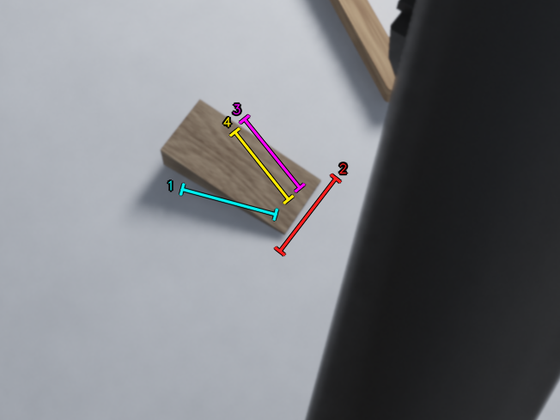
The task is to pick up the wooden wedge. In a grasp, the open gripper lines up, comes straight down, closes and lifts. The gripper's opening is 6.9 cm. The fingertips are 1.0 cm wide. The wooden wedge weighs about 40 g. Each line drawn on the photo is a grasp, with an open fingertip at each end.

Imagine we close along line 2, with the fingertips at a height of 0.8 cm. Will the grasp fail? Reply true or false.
true
